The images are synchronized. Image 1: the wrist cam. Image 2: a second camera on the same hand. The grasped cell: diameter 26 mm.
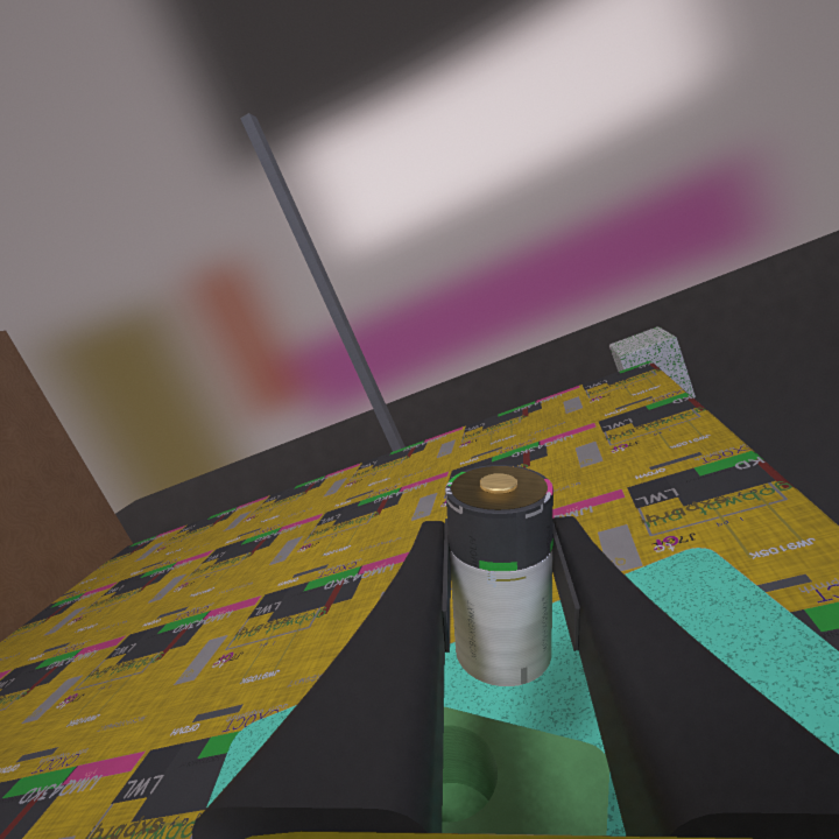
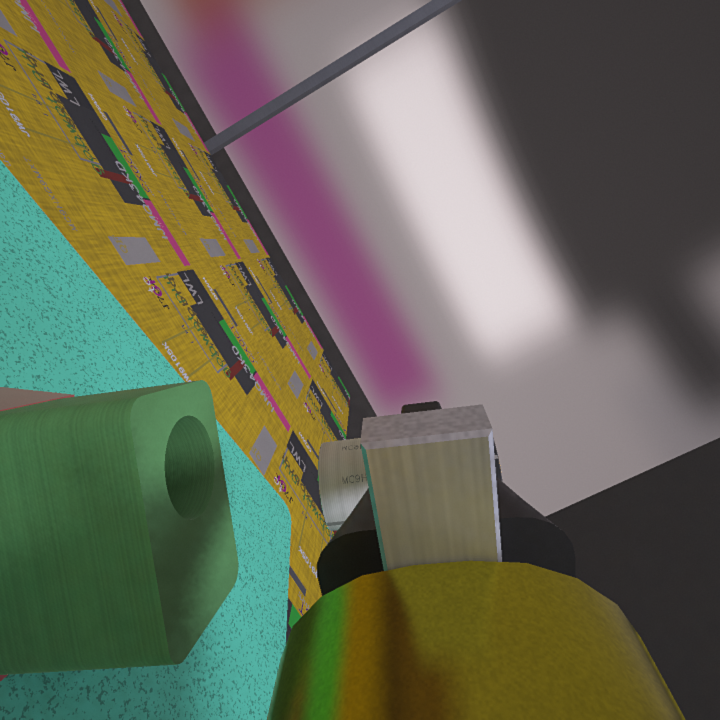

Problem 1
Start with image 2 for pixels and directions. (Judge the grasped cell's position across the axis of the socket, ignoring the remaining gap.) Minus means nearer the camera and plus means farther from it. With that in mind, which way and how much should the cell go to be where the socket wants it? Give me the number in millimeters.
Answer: -17.0 mm

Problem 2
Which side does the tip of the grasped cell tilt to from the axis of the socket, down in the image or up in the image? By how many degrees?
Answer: 0.7° down

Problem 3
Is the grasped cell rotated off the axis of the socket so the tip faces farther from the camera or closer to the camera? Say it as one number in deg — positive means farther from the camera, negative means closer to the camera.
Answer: -1.2
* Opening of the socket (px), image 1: [446, 769]
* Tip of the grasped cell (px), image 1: [503, 650]
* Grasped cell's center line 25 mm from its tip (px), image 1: [501, 572]
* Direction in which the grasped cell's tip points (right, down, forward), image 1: [0.07, 0.94, 0.33]
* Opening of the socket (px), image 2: [192, 466]
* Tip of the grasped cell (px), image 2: [326, 485]
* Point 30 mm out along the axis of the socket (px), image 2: [295, 455]
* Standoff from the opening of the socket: 34.3 mm
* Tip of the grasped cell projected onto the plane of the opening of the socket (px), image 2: [219, 496]
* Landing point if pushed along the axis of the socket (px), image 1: [505, 740]

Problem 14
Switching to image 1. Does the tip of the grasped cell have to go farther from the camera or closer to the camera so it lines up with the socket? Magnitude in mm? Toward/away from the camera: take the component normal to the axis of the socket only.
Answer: 8.8 mm closer
